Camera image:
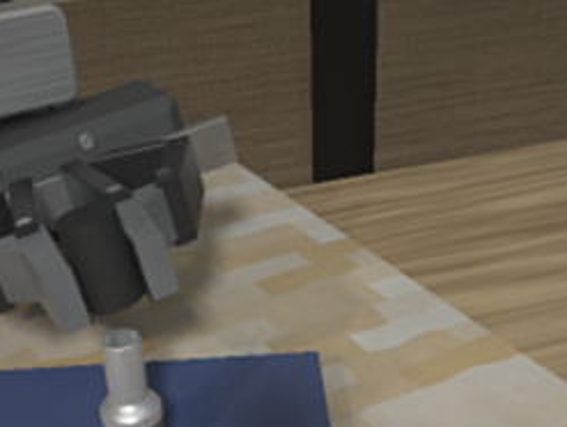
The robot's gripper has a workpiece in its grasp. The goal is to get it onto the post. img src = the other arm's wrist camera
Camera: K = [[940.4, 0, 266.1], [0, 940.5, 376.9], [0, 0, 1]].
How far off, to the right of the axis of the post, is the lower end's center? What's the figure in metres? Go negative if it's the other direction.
0.000
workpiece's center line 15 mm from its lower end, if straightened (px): (108, 250)
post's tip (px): (120, 338)
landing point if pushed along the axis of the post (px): (121, 333)
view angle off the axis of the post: 59°
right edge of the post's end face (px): (140, 335)
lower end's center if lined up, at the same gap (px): (115, 304)
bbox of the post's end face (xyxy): [100, 328, 140, 349]
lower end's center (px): (116, 300)
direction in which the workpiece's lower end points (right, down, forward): [0.24, 0.83, 0.50]
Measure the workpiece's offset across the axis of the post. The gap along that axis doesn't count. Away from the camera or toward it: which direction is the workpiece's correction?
Toward the camera.
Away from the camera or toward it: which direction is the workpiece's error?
Away from the camera.
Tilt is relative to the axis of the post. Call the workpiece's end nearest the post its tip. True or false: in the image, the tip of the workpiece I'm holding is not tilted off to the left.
True
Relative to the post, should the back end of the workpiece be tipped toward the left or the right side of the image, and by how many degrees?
Toward the right side, 11 degrees
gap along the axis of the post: 0.010 m
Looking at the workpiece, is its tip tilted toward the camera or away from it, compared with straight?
toward
